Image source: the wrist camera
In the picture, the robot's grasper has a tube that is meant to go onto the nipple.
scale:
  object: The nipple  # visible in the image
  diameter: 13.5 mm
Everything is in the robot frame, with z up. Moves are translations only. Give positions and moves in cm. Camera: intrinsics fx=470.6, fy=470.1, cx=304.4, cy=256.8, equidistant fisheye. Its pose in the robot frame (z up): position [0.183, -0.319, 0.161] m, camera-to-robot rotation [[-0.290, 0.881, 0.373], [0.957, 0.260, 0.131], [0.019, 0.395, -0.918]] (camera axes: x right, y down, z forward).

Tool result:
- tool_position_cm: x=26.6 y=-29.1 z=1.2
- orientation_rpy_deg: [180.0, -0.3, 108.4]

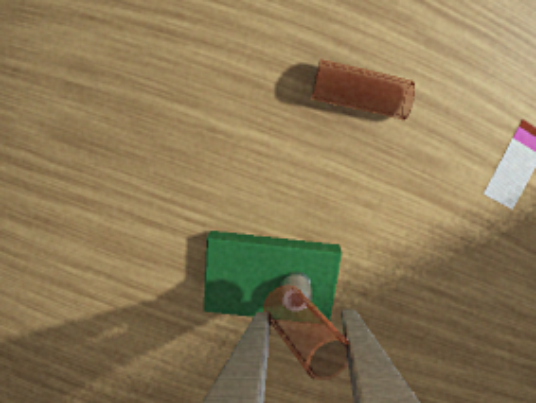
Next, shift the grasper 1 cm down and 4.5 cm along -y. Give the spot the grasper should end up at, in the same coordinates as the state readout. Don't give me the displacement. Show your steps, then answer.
Now at x=26.6 y=-29.1 z=1.2
Move by x=0.0 y=-4.5 z=-1.0
x: 26.6 + 0.0 = 26.6
y: -29.1 - 4.5 = -33.6
z: 1.2 - 1.0 = 0.2
Final answer: x=26.6 y=-33.6 z=0.2
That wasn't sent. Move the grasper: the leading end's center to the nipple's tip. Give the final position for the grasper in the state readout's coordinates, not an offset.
x=27.0 y=-28.5 z=-0.2
